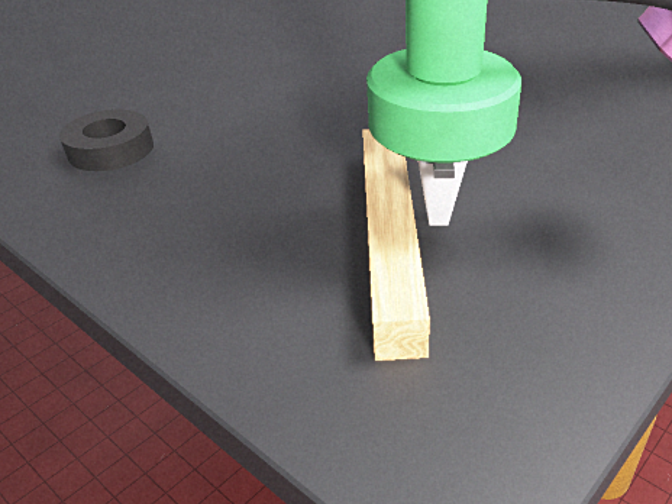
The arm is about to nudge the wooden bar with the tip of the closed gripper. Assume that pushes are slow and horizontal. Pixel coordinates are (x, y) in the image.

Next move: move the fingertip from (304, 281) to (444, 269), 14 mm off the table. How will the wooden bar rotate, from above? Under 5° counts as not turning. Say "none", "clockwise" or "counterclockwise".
counterclockwise
